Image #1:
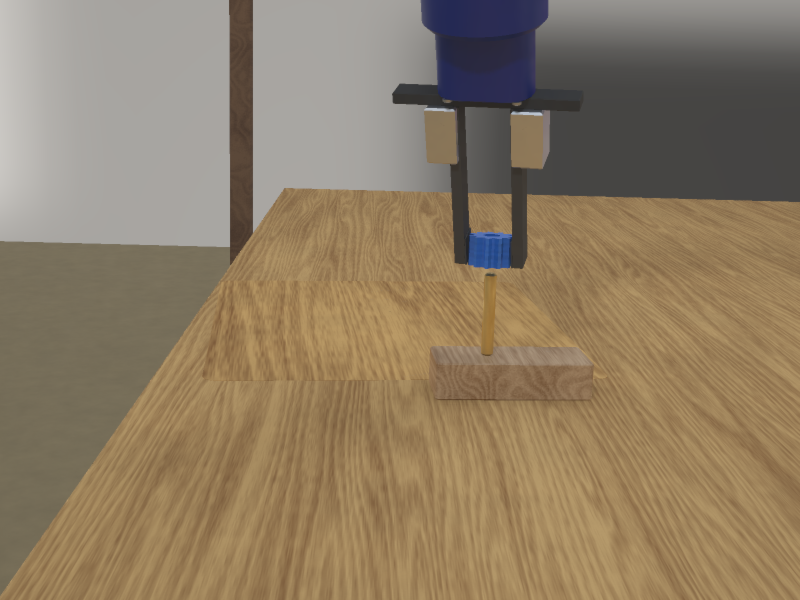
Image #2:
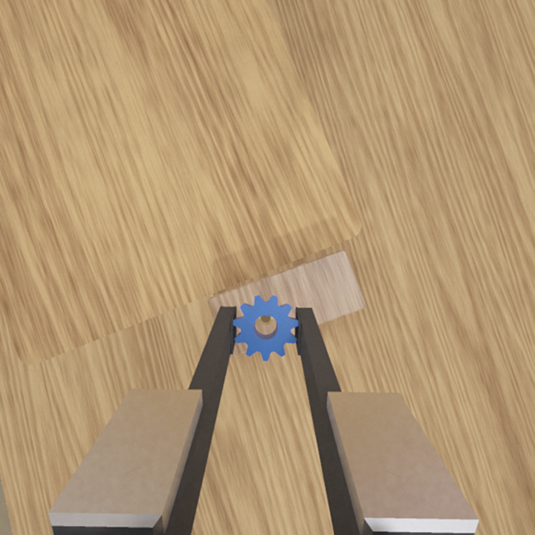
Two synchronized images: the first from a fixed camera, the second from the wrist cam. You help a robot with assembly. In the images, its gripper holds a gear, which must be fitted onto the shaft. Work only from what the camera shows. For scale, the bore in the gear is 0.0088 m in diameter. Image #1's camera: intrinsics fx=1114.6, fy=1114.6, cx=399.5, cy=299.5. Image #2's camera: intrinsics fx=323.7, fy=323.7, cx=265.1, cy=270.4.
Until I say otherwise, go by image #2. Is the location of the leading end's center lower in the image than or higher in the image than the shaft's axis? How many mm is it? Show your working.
Leading end at (265, 323), shaft at (265, 317)
Gap along the axis ≈ 4.8 mm
Pushed straight on, it lands at (265, 322)
Its miss has a component of 5.2 px down in the image
Scale that way ≈ 2.35 px/mm
Offset = 5.2 / 2.35 = 2.2 mm
=> Lower, 2.2 mm
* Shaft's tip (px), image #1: (490, 272)
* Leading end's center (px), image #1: (490, 264)
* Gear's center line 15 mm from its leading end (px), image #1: (491, 237)
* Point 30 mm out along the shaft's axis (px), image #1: (493, 217)
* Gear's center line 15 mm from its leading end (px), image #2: (265, 327)
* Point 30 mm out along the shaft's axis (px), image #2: (265, 323)
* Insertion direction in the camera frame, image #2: [0.00, 0.08, 1.00]
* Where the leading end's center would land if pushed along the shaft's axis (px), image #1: (490, 273)
